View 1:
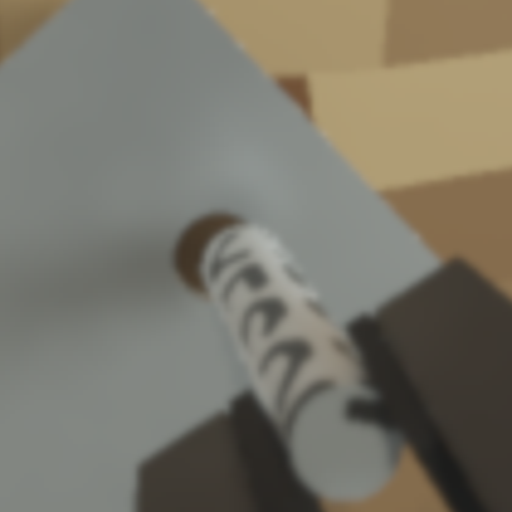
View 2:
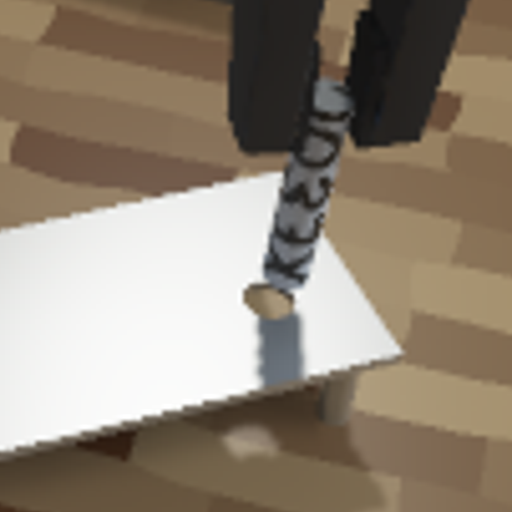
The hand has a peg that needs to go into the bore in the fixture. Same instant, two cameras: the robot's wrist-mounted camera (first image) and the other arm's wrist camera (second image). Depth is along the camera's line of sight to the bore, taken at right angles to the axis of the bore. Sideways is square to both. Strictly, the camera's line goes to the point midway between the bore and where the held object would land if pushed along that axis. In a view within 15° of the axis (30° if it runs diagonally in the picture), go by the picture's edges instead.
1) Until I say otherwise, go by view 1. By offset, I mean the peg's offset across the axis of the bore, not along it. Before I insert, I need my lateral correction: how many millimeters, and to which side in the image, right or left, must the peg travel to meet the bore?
1.7 mm, left
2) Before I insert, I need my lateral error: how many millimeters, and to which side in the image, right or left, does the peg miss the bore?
1.7 mm, right
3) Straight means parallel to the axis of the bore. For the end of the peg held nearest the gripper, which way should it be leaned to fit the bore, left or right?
left
